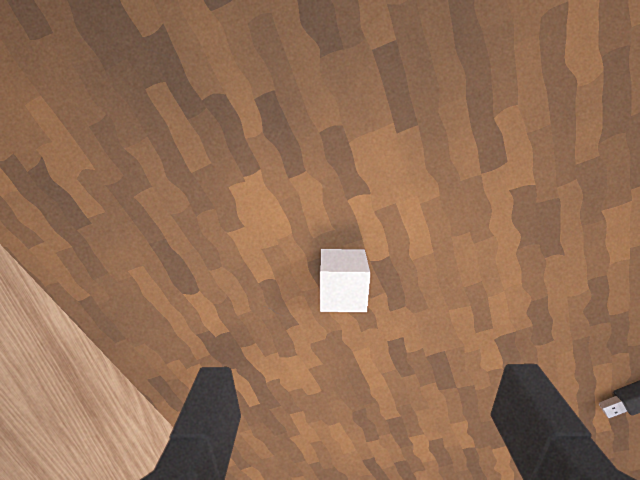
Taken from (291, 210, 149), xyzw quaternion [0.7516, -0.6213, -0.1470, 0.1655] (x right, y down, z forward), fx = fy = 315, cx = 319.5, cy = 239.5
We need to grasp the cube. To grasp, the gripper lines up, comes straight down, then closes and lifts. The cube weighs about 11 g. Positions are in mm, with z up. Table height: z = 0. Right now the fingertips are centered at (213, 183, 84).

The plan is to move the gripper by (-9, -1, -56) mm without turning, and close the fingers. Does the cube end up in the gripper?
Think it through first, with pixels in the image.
Open fingertips: (266, 303) and (430, 300)
Their height above the table: 28 mm
Way in: clear.
Between the pads: nothing. They close 5 mm short of it.
Answer: No.

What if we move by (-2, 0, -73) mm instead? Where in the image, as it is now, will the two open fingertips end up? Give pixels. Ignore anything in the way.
(272, 272) and (423, 269)

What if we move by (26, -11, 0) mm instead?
(284, 333) and (576, 329)
